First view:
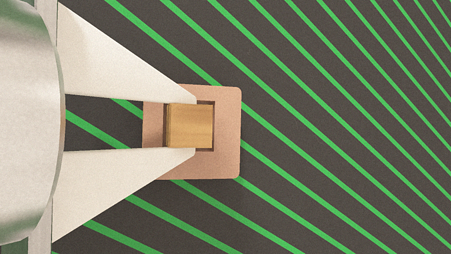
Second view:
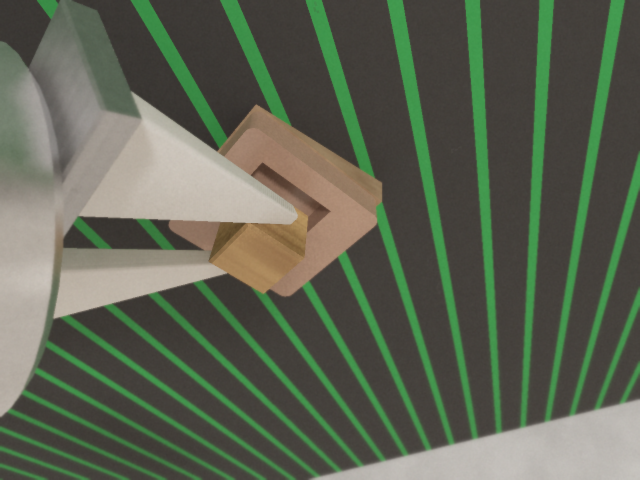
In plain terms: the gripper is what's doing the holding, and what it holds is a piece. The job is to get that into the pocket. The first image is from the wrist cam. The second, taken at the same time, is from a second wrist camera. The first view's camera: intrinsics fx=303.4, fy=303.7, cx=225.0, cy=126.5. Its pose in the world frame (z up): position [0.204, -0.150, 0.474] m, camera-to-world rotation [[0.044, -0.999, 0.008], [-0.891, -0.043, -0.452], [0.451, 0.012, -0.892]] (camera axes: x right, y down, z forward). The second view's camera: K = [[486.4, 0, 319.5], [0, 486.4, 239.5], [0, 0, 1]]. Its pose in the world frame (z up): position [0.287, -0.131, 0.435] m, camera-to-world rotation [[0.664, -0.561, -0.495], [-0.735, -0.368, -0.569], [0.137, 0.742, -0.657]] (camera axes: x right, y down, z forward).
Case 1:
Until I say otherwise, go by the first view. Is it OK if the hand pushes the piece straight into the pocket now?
Yes. It's lined up and straight, so slide it straight in.
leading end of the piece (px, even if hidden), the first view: (185, 125)
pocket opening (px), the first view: (189, 125)
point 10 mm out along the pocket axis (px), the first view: (191, 125)
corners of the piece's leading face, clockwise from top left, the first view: (168, 107), (203, 109), (202, 143), (167, 142)
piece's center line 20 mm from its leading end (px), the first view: (190, 125)
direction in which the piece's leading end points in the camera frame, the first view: [-0.24, -0.01, 0.97]
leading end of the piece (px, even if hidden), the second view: (264, 216)
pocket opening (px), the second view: (271, 213)
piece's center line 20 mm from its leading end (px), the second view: (256, 259)
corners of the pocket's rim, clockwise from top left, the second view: (262, 162), (330, 211), (279, 257), (213, 216)
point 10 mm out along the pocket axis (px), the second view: (267, 233)
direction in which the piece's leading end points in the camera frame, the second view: [0.03, -0.64, 0.76]
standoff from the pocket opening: 3 mm
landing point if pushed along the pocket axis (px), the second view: (265, 210)
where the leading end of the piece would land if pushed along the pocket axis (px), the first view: (185, 125)
